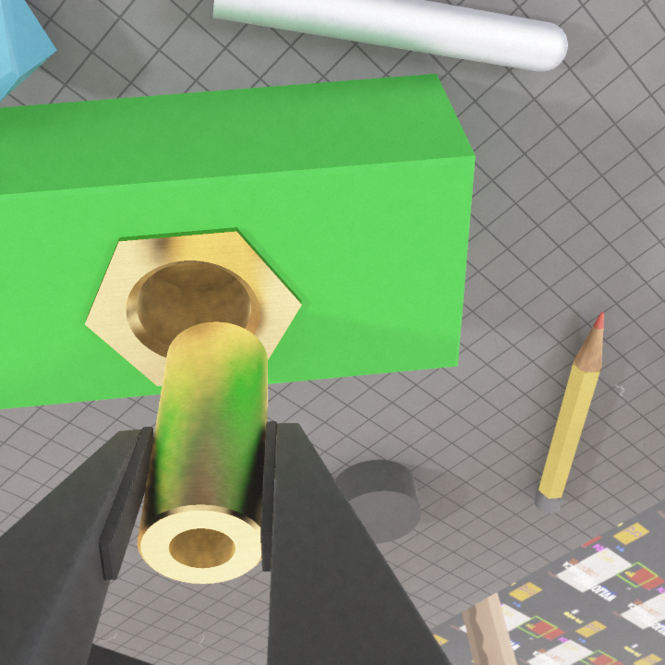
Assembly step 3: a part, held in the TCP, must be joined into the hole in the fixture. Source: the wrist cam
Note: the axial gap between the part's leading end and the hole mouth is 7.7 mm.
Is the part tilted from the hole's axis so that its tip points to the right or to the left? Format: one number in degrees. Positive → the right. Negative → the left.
+2

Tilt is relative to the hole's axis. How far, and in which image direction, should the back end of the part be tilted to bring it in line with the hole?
2° to the right

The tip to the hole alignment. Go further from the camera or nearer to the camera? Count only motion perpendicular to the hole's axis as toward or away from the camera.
Nearer

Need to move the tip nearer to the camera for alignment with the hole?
Yes

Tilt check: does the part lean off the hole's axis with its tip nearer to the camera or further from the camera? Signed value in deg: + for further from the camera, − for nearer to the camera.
+1

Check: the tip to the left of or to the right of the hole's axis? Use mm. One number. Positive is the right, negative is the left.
+5.8

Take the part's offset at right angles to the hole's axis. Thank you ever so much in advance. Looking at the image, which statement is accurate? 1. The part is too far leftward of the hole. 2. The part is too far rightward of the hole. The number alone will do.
2

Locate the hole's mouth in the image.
(193, 314)

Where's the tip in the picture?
(217, 361)

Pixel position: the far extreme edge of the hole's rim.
(192, 356)

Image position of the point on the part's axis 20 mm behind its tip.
(212, 425)

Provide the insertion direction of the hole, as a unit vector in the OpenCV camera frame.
[-0.09, -0.64, 0.76]

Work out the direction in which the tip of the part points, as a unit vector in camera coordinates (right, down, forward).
[-0.06, -0.62, 0.78]

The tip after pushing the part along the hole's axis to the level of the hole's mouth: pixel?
(218, 338)

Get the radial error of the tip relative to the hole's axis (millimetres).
9.0 mm
